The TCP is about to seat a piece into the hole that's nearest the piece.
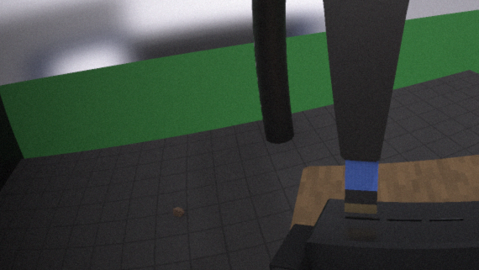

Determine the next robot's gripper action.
Tilt the piece's tail end 2 deg to the left, pivoting on its tip. Roll it 3 deg clockwise, as seen from its tail end. Move the piece 0.7 mm to the right and 2.0 mm away from the viewer. Then guide it straight in.
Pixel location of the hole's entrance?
x=362, y=218
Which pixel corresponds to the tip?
x=360, y=212
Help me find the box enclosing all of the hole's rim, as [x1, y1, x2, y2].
[345, 216, 379, 220]
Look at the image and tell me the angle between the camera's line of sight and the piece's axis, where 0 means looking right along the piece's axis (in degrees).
63 deg
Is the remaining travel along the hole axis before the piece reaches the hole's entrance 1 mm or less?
no
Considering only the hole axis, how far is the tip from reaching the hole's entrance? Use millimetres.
3.8 mm
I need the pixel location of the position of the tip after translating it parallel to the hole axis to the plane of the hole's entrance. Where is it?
x=360, y=220
